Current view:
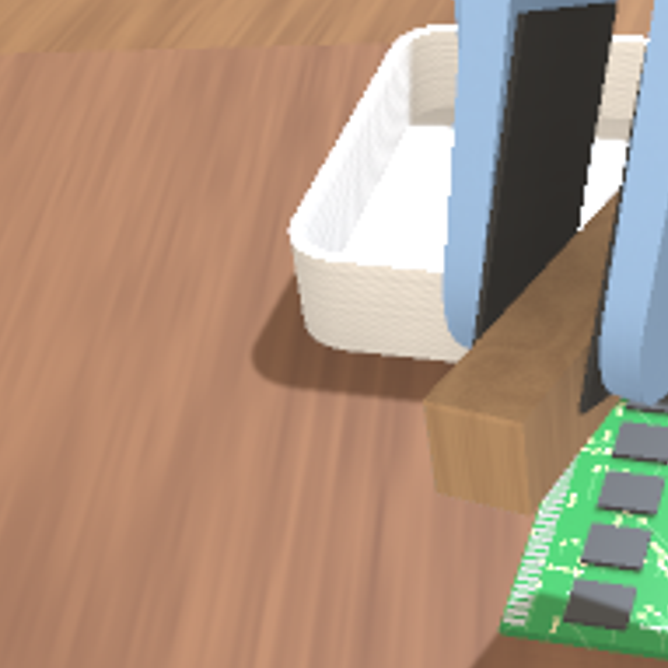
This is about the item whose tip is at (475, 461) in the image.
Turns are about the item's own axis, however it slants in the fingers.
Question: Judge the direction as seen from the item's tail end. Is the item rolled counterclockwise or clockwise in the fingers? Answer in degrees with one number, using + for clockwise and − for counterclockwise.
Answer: 6
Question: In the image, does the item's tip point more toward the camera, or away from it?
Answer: toward
